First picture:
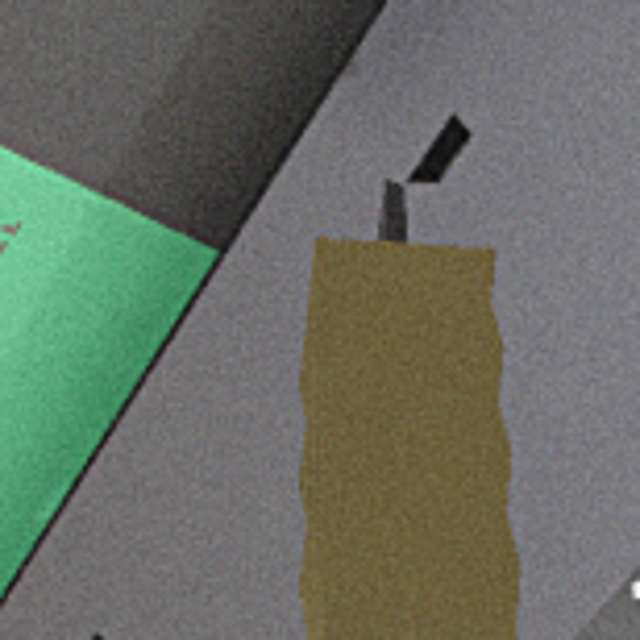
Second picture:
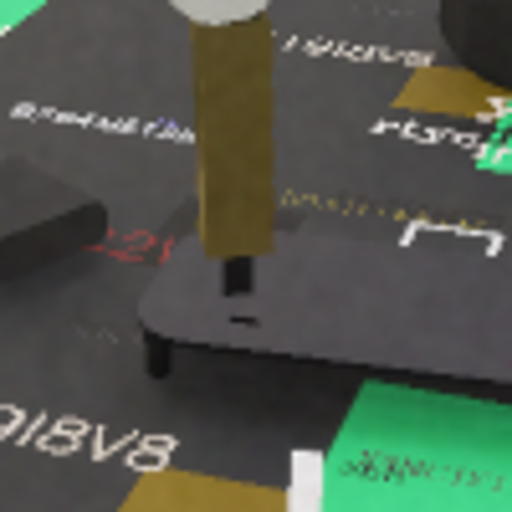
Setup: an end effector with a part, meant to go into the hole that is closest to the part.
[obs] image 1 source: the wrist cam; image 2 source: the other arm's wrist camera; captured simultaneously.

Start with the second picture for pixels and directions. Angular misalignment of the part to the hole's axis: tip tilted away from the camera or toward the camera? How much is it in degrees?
Away, 2 degrees
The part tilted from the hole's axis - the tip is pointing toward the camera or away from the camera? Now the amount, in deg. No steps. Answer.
Away, 2 degrees
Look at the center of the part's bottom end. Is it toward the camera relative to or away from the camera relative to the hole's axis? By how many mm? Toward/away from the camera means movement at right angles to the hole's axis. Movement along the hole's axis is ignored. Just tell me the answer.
Toward, 5 mm
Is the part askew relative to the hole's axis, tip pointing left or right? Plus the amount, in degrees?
0 degrees
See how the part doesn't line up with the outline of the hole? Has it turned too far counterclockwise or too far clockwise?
counterclockwise
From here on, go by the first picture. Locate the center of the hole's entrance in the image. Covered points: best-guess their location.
(442, 154)
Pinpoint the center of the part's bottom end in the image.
(391, 210)
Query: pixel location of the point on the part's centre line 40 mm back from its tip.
(406, 632)
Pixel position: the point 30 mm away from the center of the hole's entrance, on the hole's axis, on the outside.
(475, 439)
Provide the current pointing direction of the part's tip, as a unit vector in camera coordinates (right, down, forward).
[0.01, -0.77, 0.63]
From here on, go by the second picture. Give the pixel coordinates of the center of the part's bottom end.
(237, 293)
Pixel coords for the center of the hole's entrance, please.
(244, 320)
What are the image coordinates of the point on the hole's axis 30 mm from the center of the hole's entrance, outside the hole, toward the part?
(240, 179)
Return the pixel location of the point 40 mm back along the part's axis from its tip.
(232, 94)
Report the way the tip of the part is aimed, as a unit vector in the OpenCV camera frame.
[-0.03, 0.77, 0.63]
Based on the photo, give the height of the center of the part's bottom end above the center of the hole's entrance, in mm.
9 mm
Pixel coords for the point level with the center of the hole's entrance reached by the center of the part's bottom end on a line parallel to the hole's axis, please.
(238, 333)
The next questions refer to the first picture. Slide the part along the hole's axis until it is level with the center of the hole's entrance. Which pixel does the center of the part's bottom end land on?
(383, 132)
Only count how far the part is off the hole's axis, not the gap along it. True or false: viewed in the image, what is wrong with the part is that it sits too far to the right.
False
